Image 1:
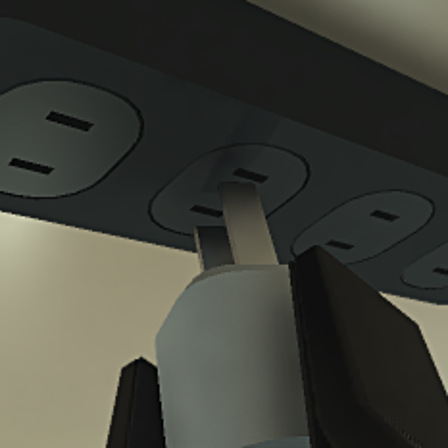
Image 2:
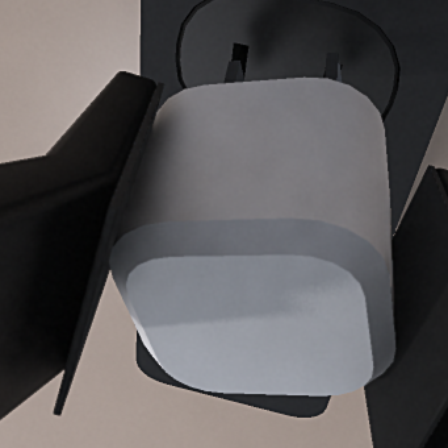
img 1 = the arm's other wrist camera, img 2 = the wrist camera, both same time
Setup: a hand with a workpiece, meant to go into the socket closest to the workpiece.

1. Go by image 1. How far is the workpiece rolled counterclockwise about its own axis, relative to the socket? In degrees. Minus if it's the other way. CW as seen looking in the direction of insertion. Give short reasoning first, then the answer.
Across its tip, its midline runs from (205, 205) to (239, 206)
Matched to the socket, that would run from (208, 202) to (237, 209)
So it's rolled about 17° counterclockwise
So: 17
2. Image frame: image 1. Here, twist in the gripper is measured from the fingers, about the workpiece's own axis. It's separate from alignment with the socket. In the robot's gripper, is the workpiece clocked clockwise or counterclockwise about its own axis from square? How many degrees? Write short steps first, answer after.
Across its tip, its midline runs from (205, 205) to (239, 206)
Square in the fingers, that would run from (210, 200) to (235, 211)
So it's rolled about 27° counterclockwise
So: Counterclockwise, 27°
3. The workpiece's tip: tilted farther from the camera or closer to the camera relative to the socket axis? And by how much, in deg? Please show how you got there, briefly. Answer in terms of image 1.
If it were straight, the workpiece would be seen about 62° from end-on
It's seen about 58° from end-on
Its back end leans 62 - 58 = 4° closer to the camera, so its tip points farther from the camera
So: Farther, 4°
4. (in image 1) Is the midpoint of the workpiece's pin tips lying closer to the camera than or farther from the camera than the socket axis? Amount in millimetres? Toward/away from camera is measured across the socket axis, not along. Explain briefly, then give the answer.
Image 1: tip at (222, 205), socket at (228, 194)
Image 2: tip at (286, 74), socket at (283, 74)
Let g be the gap along the axis, d the offset away from image 1's camera, and s the offset to the right in image 1
s ≈ -1.3 mm
In image 1 it looks 1.7 mm out along the axis: 0.87 g + 0.49 d = 1.7
In image 2 it looks 0.3 mm across the axis (right is positive): -0.69 d + 0.73 s = 0.3
Solving: g = 3.0 mm, d = -1.8 mm
So: Closer, 1.8 mm
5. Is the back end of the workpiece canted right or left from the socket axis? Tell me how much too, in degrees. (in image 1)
Right, 3°
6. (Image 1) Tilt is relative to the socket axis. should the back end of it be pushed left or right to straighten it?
left
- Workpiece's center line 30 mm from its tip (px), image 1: (270, 407)
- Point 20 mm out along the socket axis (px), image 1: (251, 314)
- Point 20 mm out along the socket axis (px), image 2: (257, 175)
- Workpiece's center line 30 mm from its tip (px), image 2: (262, 253)
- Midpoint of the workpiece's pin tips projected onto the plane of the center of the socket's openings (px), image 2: (289, 61)
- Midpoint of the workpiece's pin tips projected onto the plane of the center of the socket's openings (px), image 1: (220, 190)
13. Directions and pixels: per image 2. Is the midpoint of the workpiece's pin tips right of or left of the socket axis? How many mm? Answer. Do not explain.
Right, 0.3 mm
